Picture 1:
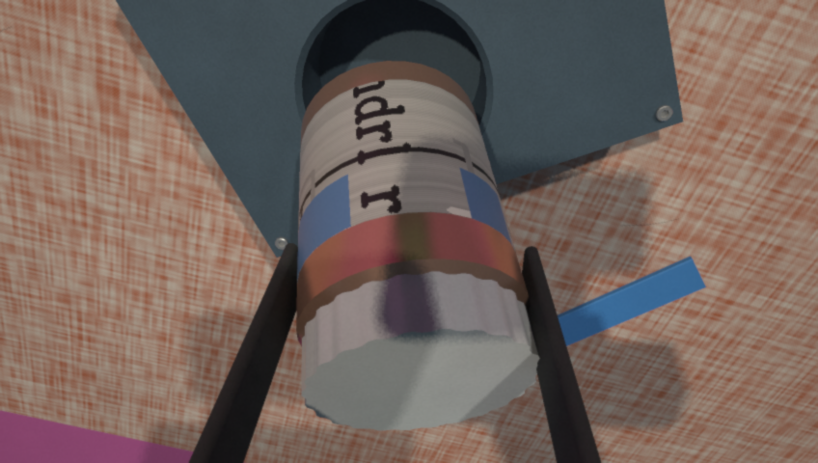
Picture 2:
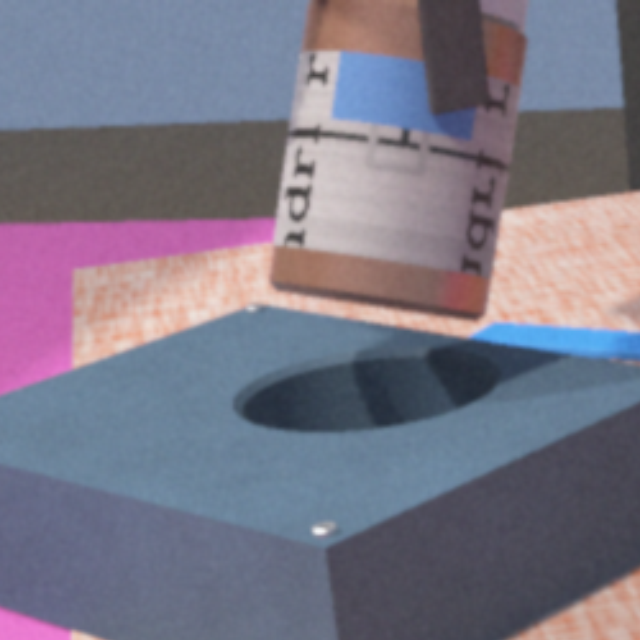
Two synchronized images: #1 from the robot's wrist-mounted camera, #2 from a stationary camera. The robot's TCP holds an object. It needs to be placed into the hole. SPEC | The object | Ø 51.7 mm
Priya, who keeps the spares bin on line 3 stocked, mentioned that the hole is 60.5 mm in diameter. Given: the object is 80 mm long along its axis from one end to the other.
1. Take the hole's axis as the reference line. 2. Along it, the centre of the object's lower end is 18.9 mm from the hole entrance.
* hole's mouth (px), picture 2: (367, 387)
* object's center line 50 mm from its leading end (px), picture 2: (408, 92)
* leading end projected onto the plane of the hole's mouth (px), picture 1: (393, 112)

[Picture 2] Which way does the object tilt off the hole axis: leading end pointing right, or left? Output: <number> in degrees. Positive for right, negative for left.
-15.5

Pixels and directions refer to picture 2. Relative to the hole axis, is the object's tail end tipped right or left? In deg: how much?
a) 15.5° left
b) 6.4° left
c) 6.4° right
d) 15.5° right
d
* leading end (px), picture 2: (376, 306)
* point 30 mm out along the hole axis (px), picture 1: (386, 130)
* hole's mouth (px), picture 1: (393, 97)
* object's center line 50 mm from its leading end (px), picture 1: (407, 269)
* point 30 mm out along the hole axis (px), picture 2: (351, 264)

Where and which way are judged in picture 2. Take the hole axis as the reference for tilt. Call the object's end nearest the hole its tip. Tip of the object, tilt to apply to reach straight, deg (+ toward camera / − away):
-15.8°

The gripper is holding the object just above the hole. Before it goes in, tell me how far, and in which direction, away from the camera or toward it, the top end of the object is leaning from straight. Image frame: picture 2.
15.8 degrees, away from the camera

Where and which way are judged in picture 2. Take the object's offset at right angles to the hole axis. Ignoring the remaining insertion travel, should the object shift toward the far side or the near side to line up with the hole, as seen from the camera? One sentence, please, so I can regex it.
It should shift toward the near side.

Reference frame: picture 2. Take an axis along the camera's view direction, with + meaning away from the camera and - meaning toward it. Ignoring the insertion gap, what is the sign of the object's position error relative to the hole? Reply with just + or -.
+
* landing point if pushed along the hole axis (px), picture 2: (385, 383)
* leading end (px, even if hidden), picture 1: (389, 132)

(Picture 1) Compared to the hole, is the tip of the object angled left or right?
Left.

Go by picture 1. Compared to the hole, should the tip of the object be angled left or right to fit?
Right.

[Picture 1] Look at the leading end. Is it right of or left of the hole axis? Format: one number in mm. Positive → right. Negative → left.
1.0

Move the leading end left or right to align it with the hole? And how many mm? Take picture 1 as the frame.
left, 1.0 mm
